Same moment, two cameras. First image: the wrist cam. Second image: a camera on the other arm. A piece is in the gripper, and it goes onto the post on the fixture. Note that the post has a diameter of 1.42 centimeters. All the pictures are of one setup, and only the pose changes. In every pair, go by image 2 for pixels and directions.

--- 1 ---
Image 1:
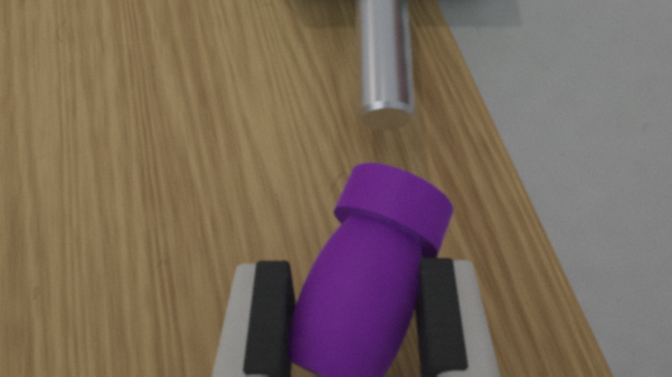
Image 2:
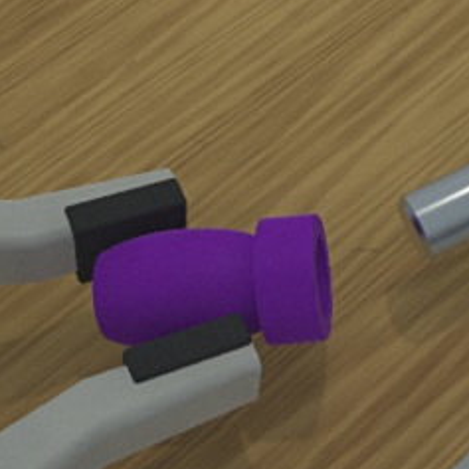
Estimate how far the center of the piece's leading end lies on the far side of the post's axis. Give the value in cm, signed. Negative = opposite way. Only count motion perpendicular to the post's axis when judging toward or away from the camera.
-0.43

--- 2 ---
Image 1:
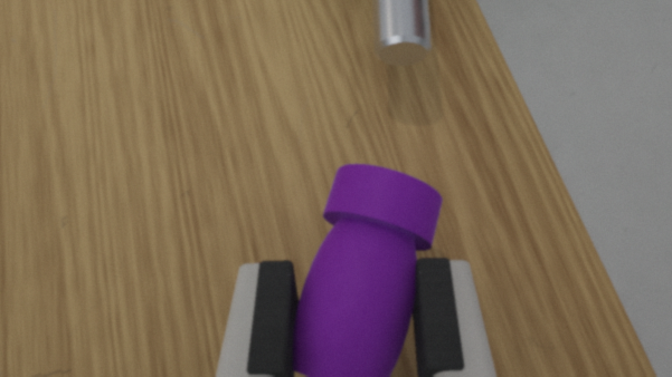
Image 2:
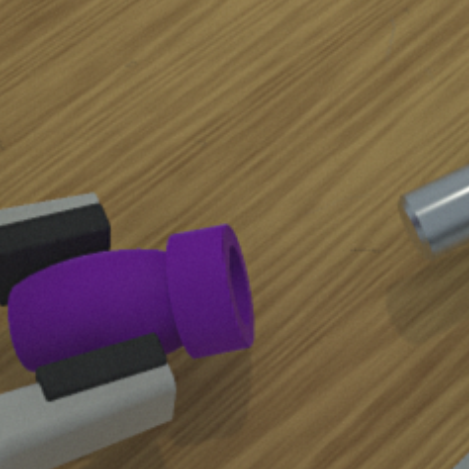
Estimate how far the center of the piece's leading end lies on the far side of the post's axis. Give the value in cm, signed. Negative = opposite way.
+0.12

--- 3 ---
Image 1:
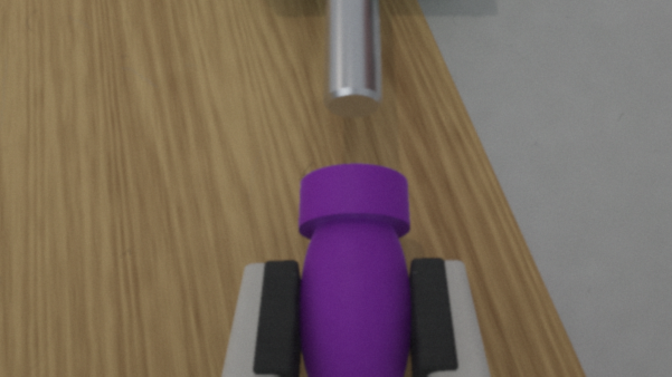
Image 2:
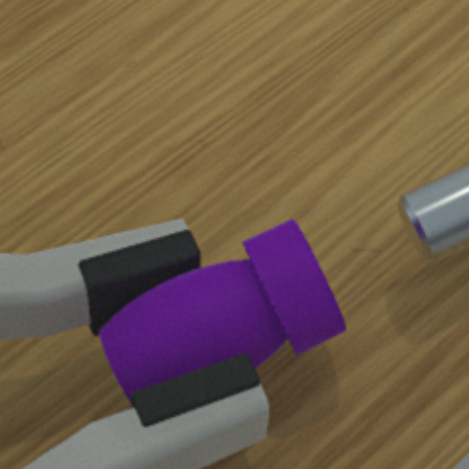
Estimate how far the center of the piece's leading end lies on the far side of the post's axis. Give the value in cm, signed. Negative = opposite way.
0.00

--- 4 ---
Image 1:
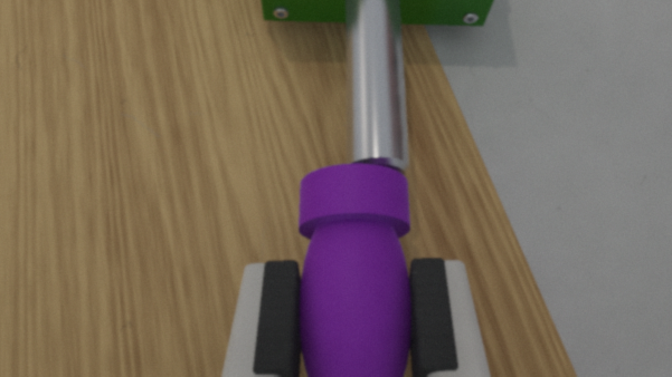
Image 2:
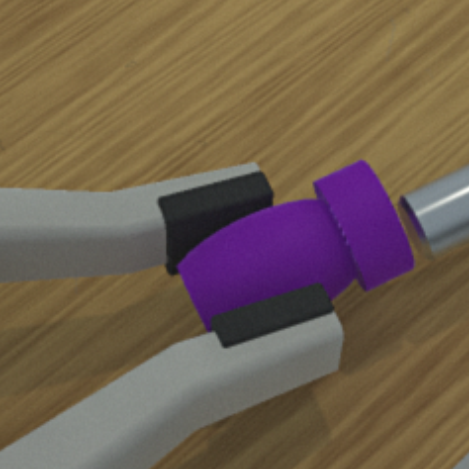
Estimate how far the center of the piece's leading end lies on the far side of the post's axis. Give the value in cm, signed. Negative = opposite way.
+0.24

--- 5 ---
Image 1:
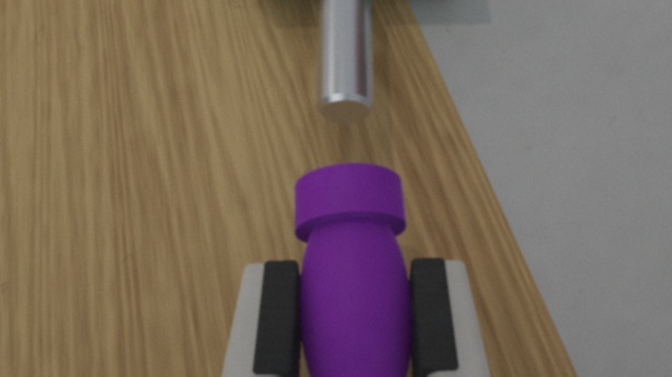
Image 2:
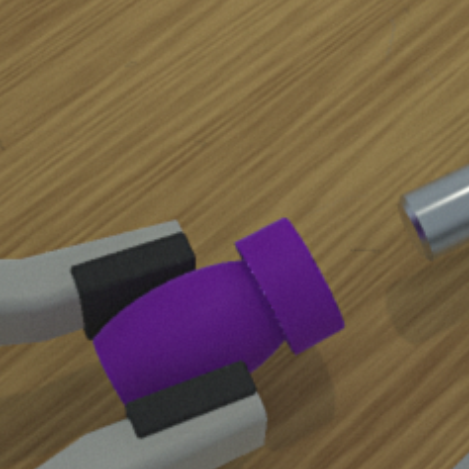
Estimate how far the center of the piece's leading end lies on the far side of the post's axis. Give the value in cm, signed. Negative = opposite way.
-0.31
